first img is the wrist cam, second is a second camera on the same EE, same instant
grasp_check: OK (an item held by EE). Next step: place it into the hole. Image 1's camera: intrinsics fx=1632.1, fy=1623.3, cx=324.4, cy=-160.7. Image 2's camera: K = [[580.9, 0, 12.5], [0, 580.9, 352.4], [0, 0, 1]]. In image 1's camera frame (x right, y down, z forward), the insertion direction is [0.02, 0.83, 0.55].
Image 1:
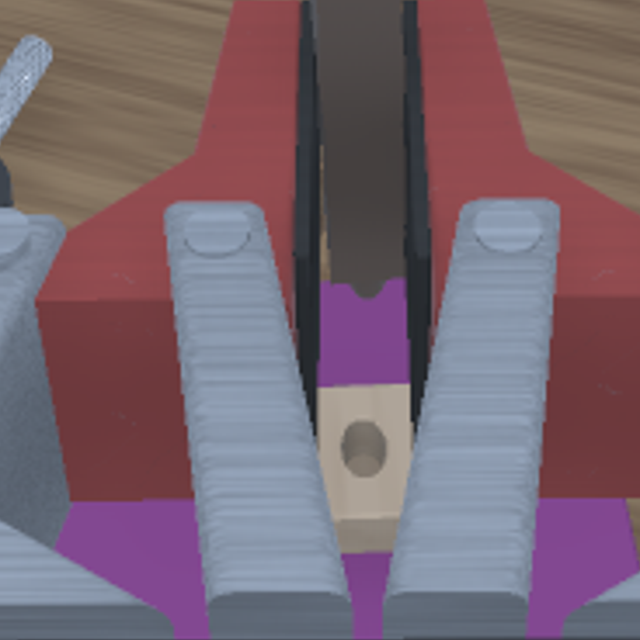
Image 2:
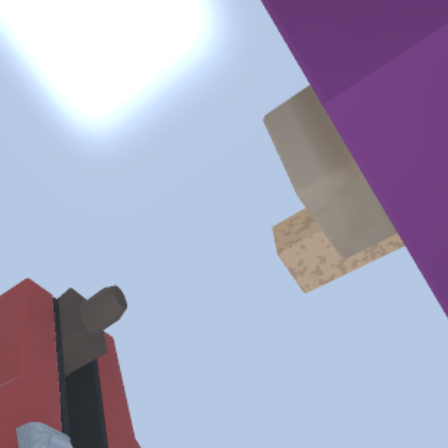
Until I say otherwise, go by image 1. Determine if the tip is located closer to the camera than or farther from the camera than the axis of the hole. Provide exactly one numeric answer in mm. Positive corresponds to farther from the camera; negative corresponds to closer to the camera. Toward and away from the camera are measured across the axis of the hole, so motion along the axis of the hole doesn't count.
-1

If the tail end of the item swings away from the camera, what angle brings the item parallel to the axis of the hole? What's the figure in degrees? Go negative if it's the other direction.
5

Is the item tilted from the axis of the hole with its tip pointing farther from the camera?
Yes

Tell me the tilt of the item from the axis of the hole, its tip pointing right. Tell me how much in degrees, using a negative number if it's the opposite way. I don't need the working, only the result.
1

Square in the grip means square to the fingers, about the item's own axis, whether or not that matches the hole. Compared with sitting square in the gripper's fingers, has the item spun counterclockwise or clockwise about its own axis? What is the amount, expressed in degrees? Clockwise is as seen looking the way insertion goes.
Counterclockwise, 5°
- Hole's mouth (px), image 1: (363, 446)
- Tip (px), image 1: (366, 278)
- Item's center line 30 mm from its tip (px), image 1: (357, 54)
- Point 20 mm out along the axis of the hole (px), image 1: (361, 315)
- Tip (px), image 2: (120, 297)
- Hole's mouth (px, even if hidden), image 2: (301, 187)
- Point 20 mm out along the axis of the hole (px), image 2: (159, 270)
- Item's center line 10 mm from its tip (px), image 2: (68, 333)
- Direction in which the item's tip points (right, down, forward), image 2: [0.70, -0.50, -0.51]
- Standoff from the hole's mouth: 26 mm
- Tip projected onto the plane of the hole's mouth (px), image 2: (303, 191)
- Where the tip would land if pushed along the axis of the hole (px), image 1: (368, 456)
